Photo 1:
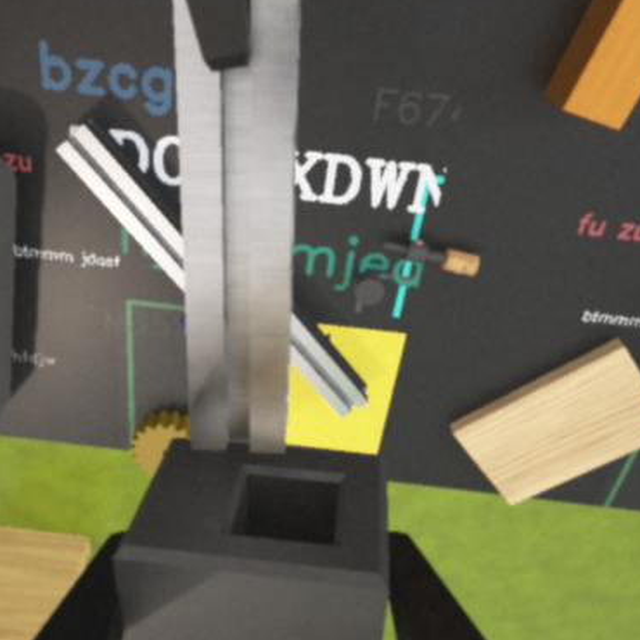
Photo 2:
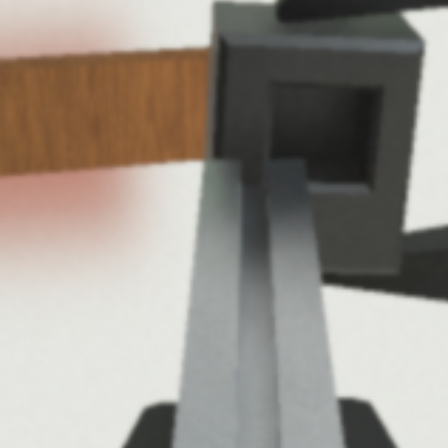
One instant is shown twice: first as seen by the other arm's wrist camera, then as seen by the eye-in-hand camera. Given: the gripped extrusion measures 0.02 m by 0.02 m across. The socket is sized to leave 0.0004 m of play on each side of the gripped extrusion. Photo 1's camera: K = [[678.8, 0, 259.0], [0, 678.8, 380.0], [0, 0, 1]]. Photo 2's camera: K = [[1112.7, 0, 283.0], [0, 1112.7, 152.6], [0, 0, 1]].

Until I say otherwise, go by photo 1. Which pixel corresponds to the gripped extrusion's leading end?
[242, 428]
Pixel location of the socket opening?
[287, 501]
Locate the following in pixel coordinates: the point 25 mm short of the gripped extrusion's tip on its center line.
[242, 323]
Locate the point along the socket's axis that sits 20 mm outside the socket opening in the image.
[289, 420]
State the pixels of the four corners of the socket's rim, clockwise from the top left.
[247, 468], [339, 477], [334, 540], [229, 529]
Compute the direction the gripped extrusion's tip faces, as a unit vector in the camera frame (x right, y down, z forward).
[-0.01, 0.91, 0.41]
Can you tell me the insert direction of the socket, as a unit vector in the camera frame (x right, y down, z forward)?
[0.00, 0.88, 0.47]
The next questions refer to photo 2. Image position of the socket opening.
[322, 139]
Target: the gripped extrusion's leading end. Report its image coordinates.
[254, 206]
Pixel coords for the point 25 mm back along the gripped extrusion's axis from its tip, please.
[255, 260]
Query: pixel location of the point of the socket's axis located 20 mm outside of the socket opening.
[336, 173]
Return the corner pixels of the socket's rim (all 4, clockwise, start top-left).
[275, 88], [376, 92], [367, 187], [268, 184]
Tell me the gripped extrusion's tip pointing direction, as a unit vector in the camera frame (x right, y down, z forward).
[-0.03, -0.34, 0.94]
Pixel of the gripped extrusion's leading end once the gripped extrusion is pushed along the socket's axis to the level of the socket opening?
[251, 191]
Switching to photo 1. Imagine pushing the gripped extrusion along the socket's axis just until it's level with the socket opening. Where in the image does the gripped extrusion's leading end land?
[242, 459]
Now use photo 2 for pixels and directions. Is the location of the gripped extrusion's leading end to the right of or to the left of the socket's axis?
left
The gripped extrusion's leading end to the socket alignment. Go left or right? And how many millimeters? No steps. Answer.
right, 17.1 mm
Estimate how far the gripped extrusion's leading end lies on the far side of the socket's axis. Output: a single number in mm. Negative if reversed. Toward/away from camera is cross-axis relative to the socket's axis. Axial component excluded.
6.7
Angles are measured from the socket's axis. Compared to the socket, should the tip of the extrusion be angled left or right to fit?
Left.
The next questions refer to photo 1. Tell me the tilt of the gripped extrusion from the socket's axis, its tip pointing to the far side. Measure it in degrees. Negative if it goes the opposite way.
-4
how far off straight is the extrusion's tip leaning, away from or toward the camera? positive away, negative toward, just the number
-4°
